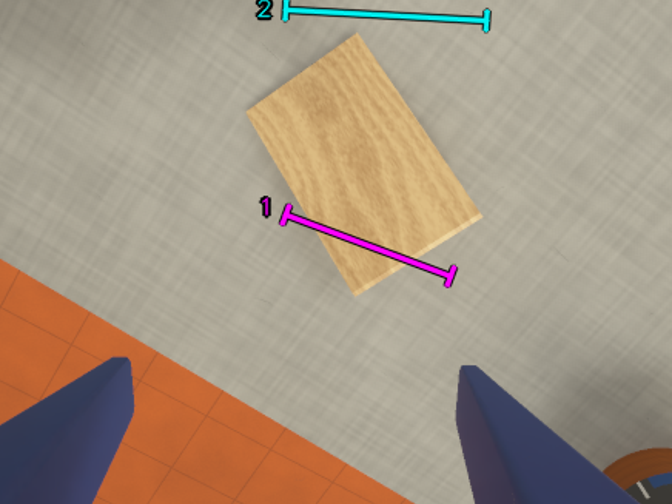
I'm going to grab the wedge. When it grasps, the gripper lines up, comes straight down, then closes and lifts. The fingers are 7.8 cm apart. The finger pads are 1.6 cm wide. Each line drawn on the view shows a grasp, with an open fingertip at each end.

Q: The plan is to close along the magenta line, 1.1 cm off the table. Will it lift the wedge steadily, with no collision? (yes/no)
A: no
